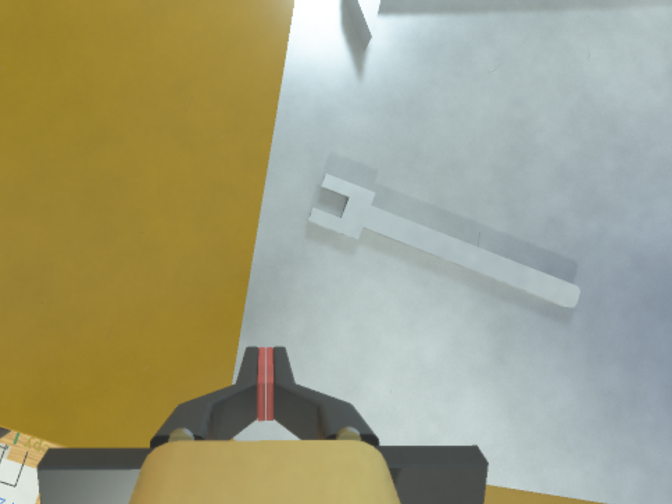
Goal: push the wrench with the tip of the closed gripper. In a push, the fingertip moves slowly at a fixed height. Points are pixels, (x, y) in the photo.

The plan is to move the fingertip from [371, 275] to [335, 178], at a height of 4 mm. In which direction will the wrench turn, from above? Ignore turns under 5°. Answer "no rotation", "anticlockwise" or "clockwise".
clockwise
